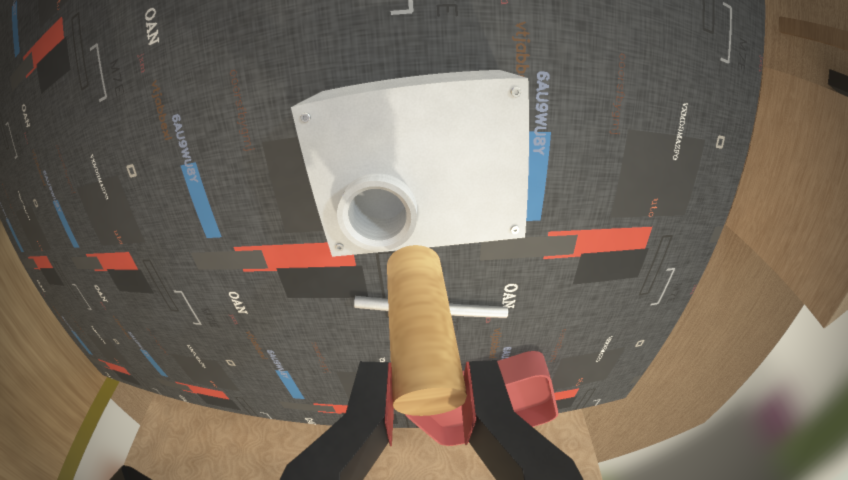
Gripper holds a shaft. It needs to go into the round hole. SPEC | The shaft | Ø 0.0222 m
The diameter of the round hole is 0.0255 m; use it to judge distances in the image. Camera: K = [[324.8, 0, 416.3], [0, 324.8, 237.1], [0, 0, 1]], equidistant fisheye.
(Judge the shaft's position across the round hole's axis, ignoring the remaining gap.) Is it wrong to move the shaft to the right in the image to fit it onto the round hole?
Yes

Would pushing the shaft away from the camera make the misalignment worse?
Yes

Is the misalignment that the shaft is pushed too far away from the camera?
Yes

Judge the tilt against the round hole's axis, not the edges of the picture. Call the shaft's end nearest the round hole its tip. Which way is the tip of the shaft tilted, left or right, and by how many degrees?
Left, 6 degrees

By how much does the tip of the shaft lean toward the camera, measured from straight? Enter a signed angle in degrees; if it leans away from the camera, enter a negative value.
5°
